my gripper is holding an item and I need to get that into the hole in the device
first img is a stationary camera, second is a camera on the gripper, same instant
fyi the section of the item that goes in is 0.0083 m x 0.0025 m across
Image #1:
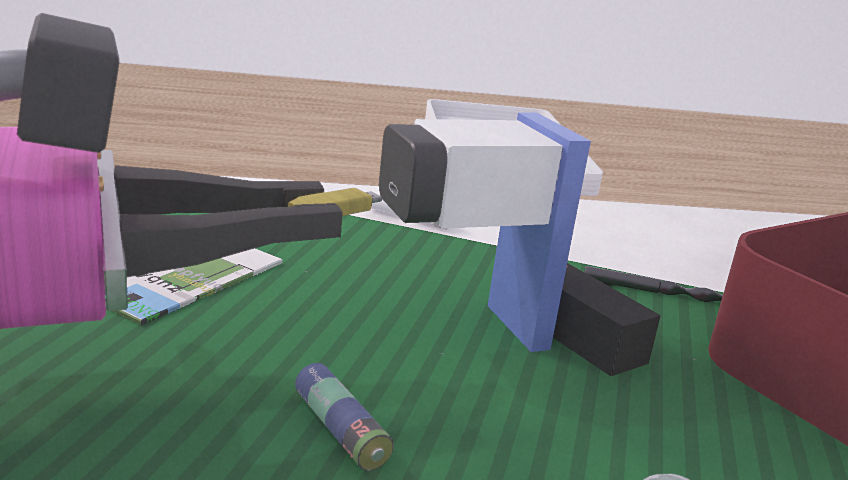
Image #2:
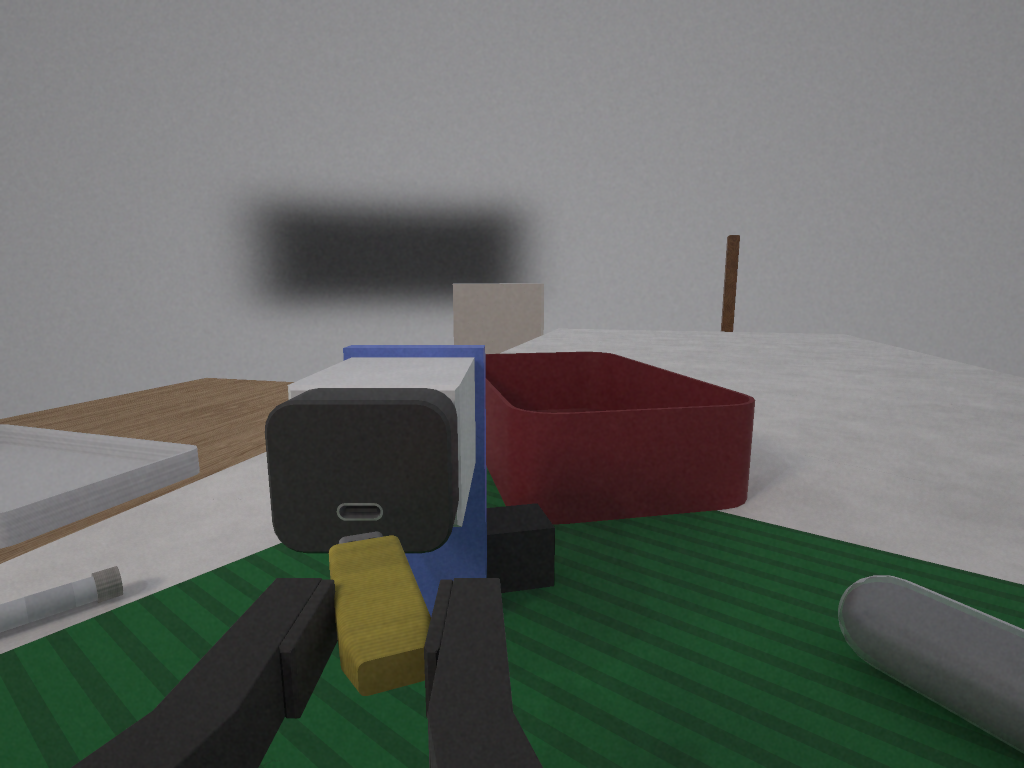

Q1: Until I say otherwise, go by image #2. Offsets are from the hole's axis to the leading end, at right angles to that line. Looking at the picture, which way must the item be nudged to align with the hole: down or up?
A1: Up

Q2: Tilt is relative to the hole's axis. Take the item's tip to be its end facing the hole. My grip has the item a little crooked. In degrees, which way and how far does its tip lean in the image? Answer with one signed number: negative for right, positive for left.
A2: 22°

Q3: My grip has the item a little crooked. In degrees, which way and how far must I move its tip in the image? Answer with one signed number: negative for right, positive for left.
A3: -22°

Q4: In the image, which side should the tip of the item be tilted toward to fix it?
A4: Right

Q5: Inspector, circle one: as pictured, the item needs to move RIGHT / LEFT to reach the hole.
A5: Left
